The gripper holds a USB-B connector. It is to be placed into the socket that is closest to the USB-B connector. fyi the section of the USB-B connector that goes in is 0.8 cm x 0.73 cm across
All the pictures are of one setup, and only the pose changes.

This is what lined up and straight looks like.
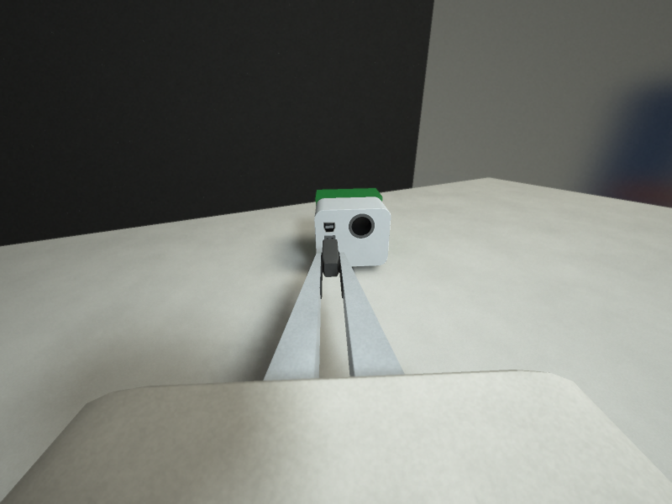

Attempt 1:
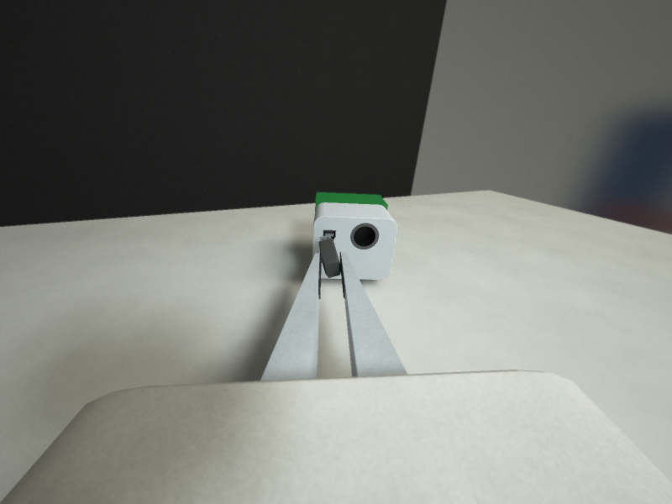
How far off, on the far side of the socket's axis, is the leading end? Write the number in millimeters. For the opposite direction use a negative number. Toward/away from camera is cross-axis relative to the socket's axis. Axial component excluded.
1
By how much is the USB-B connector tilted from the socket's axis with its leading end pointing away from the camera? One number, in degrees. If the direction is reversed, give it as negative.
0
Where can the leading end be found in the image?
(325, 240)
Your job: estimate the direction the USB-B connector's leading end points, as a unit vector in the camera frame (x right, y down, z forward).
[-0.13, -0.44, 0.89]

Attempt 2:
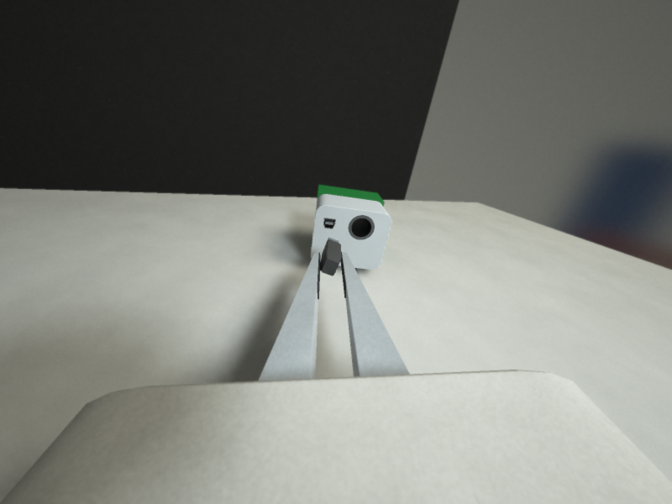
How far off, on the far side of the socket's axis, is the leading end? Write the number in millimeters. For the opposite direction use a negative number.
7
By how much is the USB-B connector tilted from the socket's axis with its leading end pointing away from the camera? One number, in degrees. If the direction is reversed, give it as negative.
6
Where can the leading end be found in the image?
(331, 243)
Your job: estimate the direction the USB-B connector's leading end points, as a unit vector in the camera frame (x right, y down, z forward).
[0.01, -0.35, 0.94]

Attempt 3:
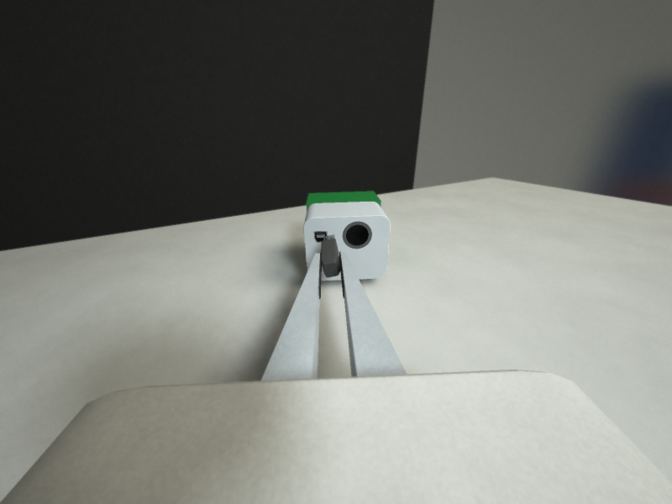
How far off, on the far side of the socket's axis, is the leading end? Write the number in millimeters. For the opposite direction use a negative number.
2
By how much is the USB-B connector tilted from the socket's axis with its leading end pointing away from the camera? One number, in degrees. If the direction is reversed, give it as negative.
0
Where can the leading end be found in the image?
(329, 239)
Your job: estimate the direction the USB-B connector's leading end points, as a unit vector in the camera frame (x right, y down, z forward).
[-0.04, -0.45, 0.89]
